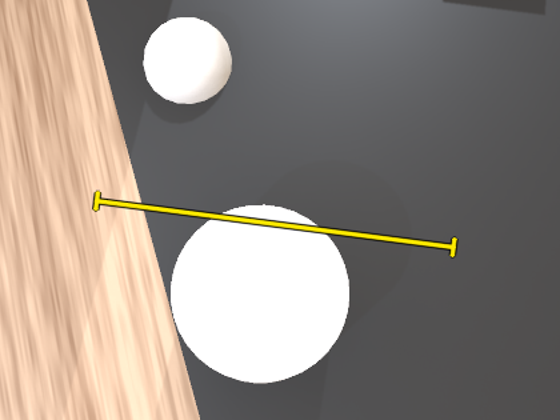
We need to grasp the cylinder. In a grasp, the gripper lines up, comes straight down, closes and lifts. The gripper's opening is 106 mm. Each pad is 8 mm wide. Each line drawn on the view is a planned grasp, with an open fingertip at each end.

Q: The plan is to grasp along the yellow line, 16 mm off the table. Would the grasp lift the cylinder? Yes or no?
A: No
